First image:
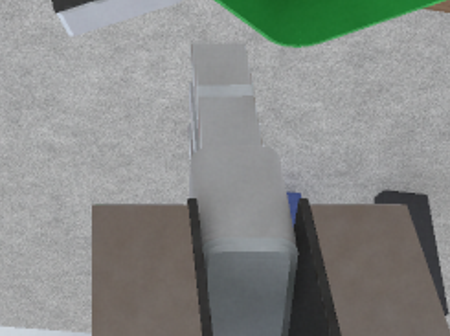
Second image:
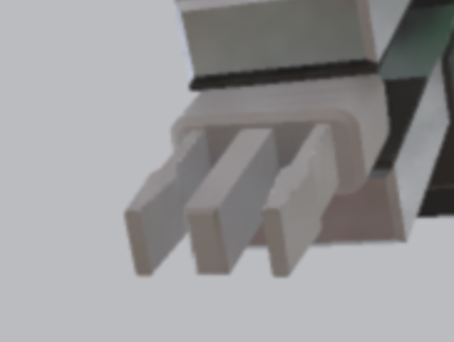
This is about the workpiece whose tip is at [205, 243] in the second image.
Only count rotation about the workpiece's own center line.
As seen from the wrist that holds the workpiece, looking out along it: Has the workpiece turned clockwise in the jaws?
No

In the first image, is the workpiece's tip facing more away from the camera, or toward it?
Away
